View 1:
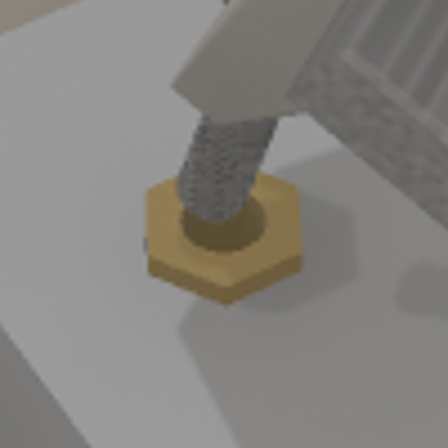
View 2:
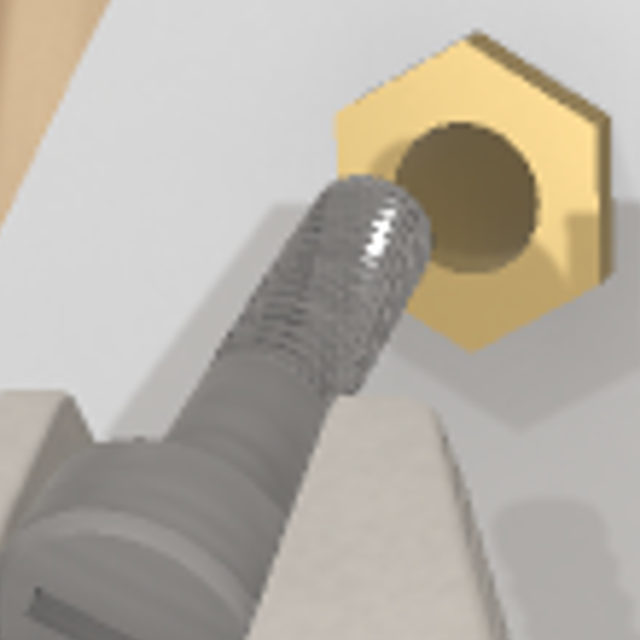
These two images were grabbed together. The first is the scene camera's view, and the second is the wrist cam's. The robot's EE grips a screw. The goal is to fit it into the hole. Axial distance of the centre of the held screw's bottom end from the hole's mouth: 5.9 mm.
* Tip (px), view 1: [210, 193]
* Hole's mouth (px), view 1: [223, 220]
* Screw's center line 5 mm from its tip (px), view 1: [224, 157]
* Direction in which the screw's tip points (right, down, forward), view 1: [-0.18, 0.56, 0.81]
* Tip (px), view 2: [372, 231]
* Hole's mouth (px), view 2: [466, 198]
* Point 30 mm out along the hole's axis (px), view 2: [221, 382]
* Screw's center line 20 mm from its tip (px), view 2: [227, 475]
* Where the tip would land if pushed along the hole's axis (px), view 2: [414, 201]
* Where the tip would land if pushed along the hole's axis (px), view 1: [211, 241]
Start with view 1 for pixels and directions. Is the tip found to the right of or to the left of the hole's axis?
Left
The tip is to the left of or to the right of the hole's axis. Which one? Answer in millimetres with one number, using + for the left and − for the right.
1.0
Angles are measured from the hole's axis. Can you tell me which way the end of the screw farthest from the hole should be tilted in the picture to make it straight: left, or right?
Left
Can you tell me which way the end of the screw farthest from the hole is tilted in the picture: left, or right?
Right
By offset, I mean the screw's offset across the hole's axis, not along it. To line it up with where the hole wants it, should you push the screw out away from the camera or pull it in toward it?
Push out
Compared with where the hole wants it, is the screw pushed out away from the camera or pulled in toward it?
Pulled in
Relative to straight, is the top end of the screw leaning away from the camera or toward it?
It leans 6 degrees toward the camera.
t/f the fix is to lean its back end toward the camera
false
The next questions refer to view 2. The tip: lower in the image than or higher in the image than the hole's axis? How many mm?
Lower, 0.1 mm
